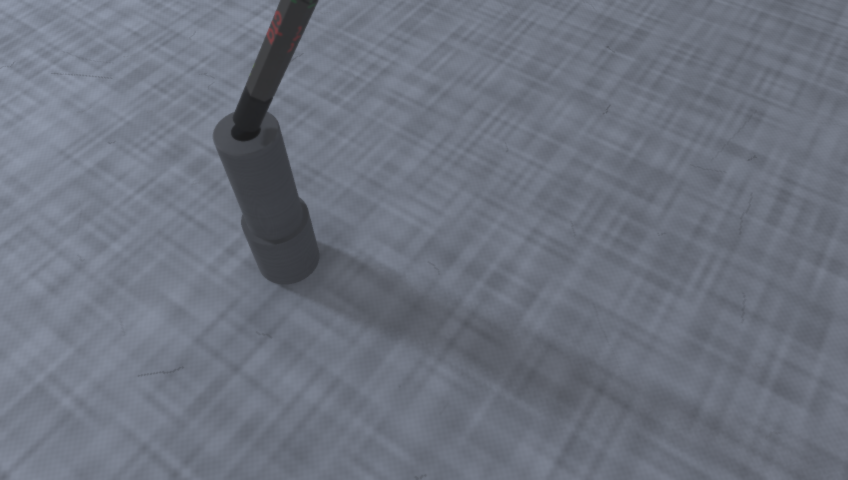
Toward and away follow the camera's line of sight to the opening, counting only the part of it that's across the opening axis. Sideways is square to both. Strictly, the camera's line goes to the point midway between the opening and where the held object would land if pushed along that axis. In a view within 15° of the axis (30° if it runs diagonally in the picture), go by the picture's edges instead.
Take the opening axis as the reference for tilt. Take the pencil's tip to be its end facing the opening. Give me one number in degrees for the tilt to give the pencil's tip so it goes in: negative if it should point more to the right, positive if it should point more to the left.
-27°
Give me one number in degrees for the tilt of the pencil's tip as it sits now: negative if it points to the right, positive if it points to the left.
+27°
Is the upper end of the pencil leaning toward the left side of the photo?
No
